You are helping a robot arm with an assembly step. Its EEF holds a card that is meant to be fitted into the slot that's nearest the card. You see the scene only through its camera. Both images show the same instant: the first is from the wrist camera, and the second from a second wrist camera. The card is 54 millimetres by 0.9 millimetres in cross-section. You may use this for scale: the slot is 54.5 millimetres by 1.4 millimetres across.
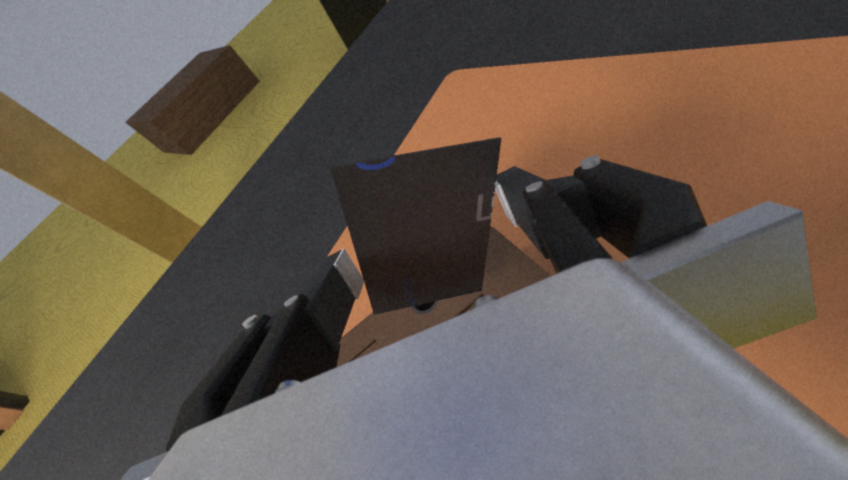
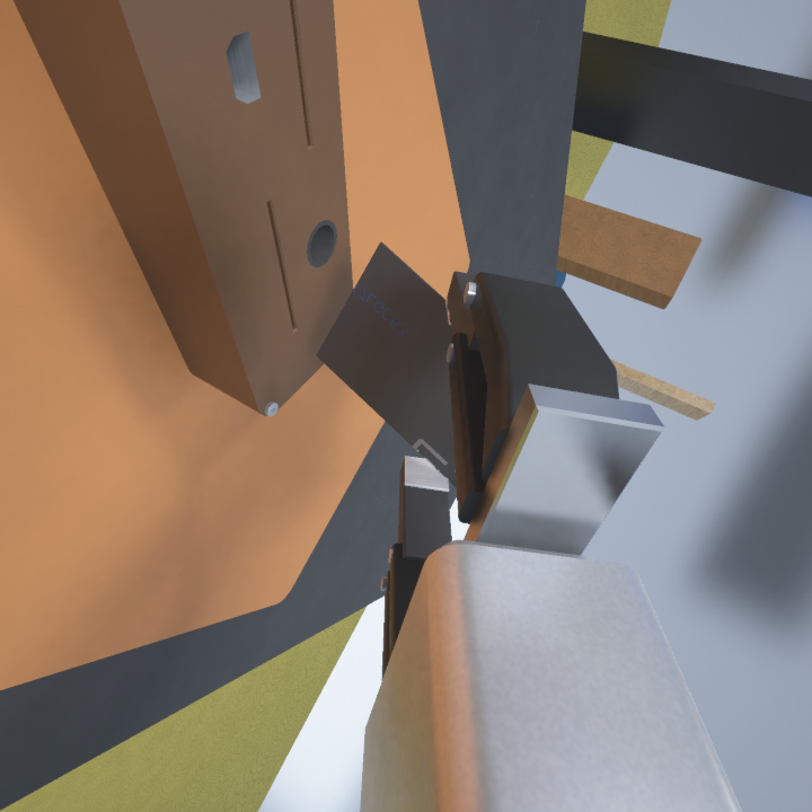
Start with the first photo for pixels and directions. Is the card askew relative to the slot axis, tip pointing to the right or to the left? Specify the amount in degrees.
Left, 20°
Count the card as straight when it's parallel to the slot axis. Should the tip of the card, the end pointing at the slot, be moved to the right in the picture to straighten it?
Yes
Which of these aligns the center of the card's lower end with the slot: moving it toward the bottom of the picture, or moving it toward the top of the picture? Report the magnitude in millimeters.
Down, 2.2 mm
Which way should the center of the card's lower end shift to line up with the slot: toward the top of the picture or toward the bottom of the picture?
Down
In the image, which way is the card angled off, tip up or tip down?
Tip down
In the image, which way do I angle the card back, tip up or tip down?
Tip up
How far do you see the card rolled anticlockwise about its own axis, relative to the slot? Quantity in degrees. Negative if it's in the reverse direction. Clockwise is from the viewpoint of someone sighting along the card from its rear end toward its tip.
-19
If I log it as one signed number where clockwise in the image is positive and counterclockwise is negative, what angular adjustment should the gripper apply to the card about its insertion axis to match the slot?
-19°
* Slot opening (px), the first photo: (444, 326)
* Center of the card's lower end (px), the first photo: (428, 302)
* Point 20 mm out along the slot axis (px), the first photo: (430, 311)
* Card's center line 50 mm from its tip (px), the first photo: (423, 231)
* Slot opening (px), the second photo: (284, 274)
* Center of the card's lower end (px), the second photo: (345, 304)
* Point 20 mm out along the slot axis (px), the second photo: (329, 294)
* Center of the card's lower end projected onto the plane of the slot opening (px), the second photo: (287, 277)
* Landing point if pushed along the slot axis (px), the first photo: (446, 322)
